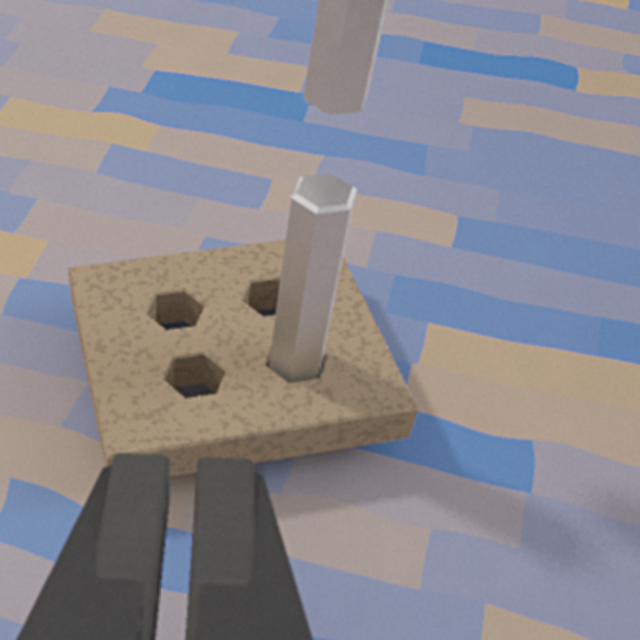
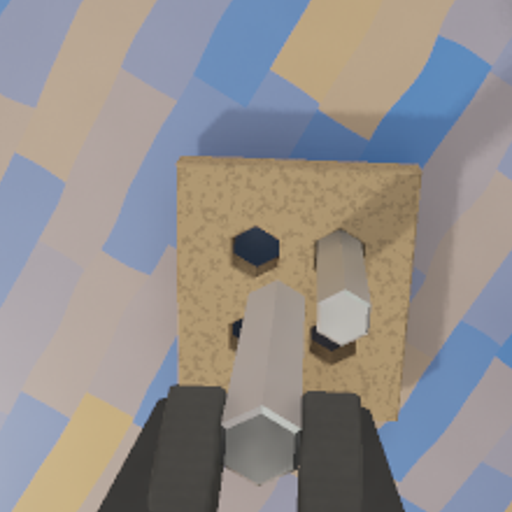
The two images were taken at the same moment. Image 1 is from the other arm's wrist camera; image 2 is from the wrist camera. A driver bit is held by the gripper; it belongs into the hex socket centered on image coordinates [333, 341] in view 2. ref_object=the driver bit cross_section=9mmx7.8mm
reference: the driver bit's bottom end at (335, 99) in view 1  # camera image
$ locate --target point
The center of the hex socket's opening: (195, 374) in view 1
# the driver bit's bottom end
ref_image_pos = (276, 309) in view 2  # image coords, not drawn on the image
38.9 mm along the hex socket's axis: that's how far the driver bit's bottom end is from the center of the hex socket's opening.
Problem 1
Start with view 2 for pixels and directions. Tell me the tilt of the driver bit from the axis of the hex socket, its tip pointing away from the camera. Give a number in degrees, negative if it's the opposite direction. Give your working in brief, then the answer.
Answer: Tip at (276, 309)
30 mm back along its center line: (265, 395)
If it were straight, that would be at (265, 401)
The difference has a component of 5.8 px closer to the camera
At about 8.17 px/mm, that's 5.8 / 8.17 = 0.7 mm
Its back end leans asin(0.7 / 30) = 1° that way, so its tip points farther from the camera
So: 1
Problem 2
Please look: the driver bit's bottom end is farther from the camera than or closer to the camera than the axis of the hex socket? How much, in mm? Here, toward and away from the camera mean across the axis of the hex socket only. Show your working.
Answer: View 2: tip at (276, 309), hex socket at (333, 341)
View 1: tip at (335, 99), hex socket at (195, 374)
Let g be the gap along the axis, d the offset away from view 2's camera, and s the offset to the right in view 2
s ≈ -9.2 mm
In view 2 it looks -4.9 mm out along the axis: 0.37 g + 0.93 d + 0.07 s = -4.9
In view 1 it looks 37.0 mm out along the axis: 0.68 g - 0.21 d - 0.71 s = 37.0
Solving: g = 38.6 mm, d = -20.0 mm
So: closer, 20.0 mm
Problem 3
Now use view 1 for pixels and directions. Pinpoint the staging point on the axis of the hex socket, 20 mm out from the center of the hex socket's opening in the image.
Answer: (199, 277)
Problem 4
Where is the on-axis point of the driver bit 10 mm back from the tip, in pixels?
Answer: (348, 26)
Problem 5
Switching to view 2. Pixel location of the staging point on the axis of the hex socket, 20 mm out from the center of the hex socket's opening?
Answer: (335, 386)
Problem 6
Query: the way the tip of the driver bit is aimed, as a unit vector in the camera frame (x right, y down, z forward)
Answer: [0.06, -0.38, 0.92]
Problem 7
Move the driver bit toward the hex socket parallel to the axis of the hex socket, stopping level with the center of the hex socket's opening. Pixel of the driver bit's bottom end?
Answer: (284, 234)
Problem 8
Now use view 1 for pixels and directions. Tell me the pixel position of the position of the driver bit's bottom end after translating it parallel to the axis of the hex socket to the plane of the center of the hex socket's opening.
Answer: (300, 314)
